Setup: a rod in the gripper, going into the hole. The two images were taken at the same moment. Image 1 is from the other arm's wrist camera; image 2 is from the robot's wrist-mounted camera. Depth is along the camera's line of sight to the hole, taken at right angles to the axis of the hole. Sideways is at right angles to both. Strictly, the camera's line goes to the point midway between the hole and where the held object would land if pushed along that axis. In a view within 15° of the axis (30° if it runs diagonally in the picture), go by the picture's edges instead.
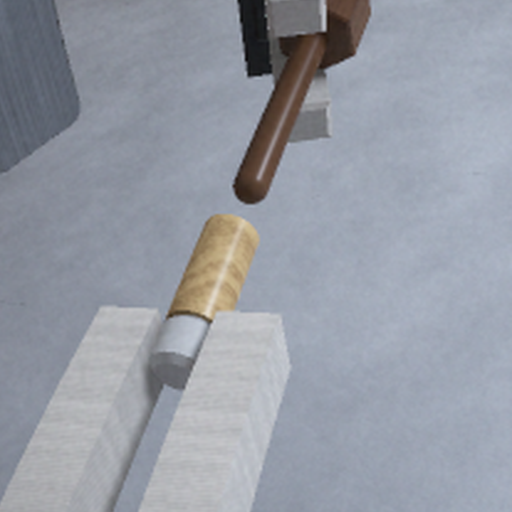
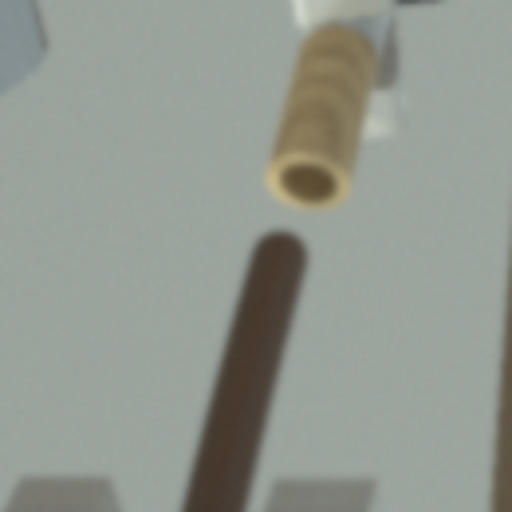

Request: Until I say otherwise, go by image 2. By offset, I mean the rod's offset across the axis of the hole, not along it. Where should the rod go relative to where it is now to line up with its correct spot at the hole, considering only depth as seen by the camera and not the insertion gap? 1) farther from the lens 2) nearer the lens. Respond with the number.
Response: 2

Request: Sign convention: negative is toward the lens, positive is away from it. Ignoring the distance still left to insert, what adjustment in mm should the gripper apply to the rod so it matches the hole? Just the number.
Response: -0.9

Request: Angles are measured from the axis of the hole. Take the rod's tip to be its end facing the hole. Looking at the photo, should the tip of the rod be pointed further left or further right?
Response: It should be pointed further left.

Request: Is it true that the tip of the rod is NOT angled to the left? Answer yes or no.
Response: yes

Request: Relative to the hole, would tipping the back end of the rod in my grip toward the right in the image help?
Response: Yes

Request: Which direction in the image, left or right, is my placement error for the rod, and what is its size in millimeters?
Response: Left, 0.9 mm

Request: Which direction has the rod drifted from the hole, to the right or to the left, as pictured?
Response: It has drifted to the left.

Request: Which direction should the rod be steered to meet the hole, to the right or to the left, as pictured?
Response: It should be steered to the right.
